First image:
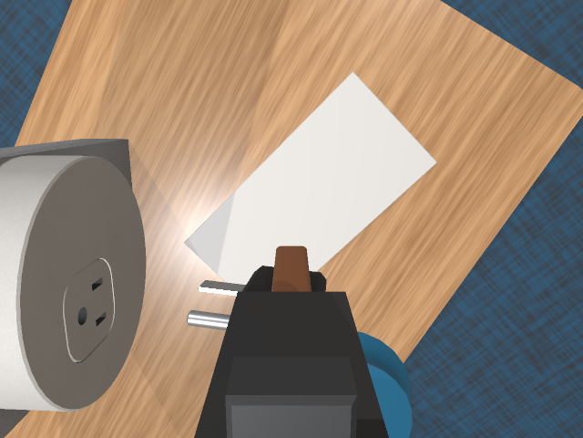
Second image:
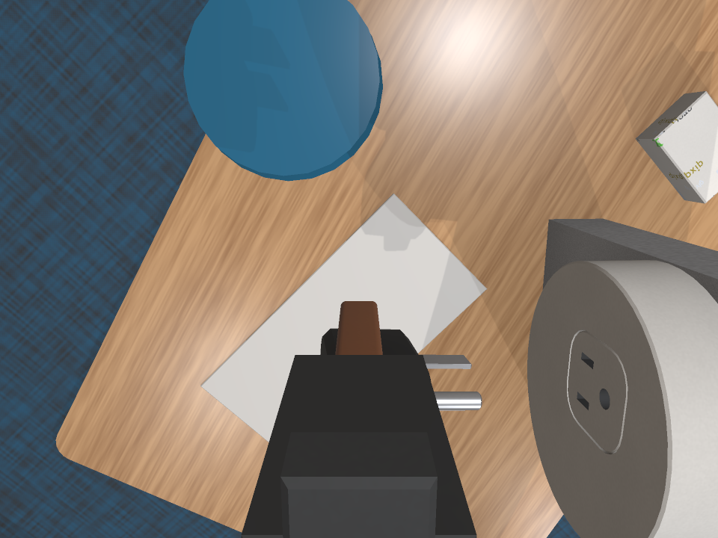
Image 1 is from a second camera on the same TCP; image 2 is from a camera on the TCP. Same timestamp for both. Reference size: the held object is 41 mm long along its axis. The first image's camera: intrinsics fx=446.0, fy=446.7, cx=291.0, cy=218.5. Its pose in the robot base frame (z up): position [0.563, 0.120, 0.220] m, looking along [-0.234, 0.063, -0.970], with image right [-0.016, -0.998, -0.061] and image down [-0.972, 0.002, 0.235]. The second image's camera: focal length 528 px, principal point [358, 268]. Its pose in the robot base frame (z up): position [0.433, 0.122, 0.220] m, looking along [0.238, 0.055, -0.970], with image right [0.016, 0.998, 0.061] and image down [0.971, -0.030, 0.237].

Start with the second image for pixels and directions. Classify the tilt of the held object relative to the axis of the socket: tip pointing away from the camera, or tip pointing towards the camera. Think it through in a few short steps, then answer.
Tip at [471, 390]
10 mm back along its center line: [436, 390]
If it were straight, that would be at [436, 391]
The difference has a component of 0.7 px towards the camera
At about 0.72 px/mm, that's 0.7 / 0.72 = 1.0 mm
Its rear end leans asin(1.0 / 10) = 6° that way, so its tip points away from the camera
Answer: Away
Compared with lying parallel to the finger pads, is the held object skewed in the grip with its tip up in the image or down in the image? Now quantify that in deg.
Down, 4°
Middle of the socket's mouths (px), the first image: [91, 308]
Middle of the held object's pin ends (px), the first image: [195, 309]
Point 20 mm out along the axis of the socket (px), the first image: [151, 309]
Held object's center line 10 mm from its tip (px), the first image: [225, 313]
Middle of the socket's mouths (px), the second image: [593, 389]
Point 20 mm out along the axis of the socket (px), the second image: [523, 391]
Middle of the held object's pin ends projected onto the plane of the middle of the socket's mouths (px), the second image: [591, 387]
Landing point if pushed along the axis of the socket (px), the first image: [93, 306]
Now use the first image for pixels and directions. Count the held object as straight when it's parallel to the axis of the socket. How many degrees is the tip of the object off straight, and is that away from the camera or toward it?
2°, away from the camera
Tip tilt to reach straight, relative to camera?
2° toward the camera.
